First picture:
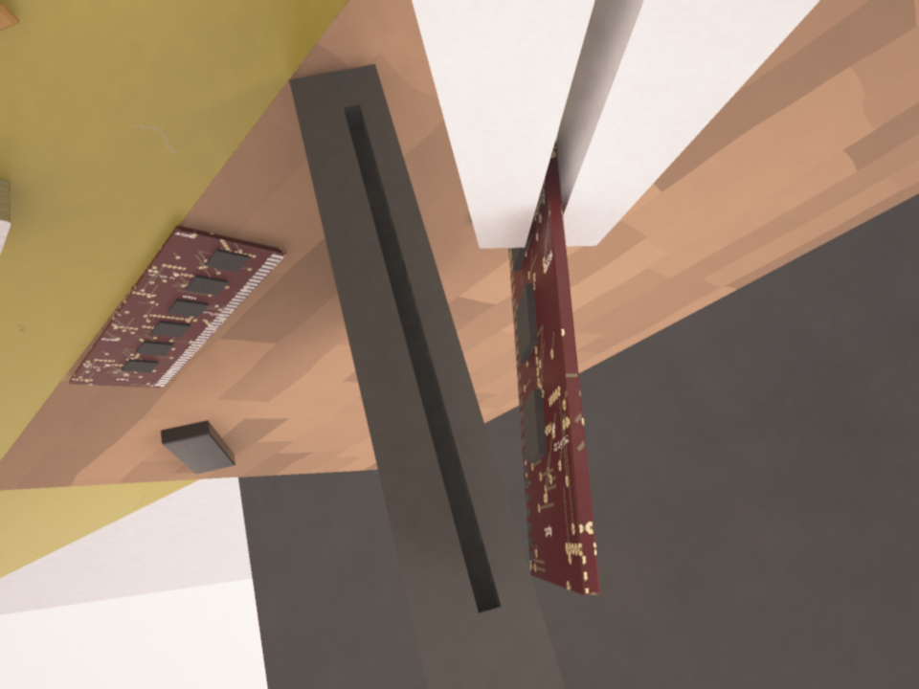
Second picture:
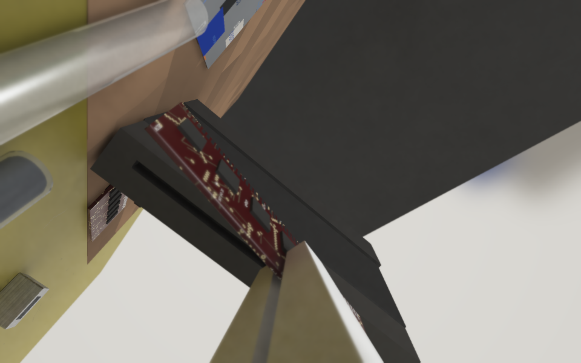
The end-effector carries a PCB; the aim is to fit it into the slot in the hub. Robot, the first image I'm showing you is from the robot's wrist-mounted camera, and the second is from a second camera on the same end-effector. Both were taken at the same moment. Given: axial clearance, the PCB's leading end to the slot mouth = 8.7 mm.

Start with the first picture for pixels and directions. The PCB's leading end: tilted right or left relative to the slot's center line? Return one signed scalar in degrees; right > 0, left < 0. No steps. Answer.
-1.3

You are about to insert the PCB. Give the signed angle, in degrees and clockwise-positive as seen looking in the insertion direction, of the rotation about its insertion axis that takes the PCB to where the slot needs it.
-13.2°

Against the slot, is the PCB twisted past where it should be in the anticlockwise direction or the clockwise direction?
clockwise

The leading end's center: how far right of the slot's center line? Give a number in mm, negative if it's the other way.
+17.3

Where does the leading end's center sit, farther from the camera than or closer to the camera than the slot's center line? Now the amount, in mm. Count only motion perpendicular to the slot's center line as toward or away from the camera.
6.1 mm farther

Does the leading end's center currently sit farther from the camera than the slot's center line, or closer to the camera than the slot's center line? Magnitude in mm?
6.1 mm farther

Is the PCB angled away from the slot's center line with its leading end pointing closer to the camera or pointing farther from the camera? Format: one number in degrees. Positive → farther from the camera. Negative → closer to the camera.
+5.9

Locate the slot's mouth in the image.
[409, 315]

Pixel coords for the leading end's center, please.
[514, 264]

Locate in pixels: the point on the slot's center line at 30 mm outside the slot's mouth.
[397, 212]

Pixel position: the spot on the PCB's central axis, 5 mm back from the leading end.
[518, 251]

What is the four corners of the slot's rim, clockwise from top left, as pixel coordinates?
[344, 110], [360, 107], [499, 601], [477, 607]

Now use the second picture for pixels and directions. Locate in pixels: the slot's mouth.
[248, 251]

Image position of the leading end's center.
[280, 223]

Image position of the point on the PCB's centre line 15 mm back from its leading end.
[282, 247]

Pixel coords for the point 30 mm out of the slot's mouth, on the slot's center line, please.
[236, 299]

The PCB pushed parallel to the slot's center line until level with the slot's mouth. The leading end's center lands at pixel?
[280, 214]

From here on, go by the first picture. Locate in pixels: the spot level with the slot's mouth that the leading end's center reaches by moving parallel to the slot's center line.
[508, 289]

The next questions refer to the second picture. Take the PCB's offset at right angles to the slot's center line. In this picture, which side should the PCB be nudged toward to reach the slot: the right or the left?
It should be nudged toward the left.
